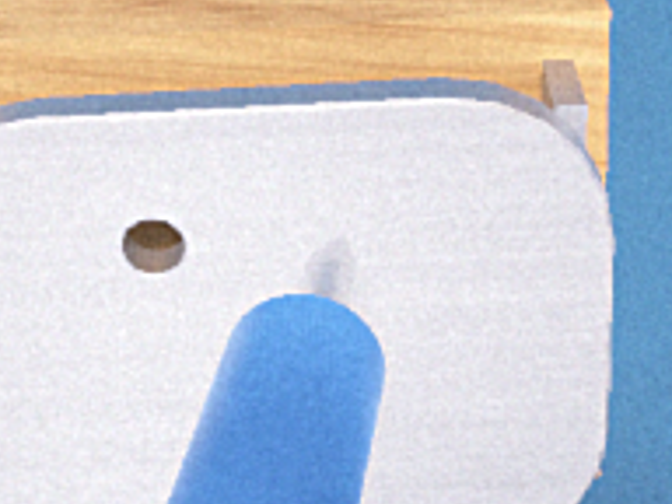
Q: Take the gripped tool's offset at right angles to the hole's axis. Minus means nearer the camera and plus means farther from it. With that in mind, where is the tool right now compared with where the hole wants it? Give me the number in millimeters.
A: -9 mm
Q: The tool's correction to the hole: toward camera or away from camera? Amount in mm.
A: Away from camera, 9 mm.
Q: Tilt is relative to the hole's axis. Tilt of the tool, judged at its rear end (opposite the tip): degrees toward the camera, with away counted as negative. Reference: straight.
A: 4°
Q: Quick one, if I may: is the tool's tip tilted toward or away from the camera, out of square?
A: Away
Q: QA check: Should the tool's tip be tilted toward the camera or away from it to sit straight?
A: The tip should be tilted 4° toward the camera.
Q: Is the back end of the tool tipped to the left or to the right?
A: left
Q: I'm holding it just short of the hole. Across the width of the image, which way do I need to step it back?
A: To the left.
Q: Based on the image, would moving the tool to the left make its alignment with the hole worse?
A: No
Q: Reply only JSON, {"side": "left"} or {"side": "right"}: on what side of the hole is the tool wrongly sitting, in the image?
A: {"side": "right"}
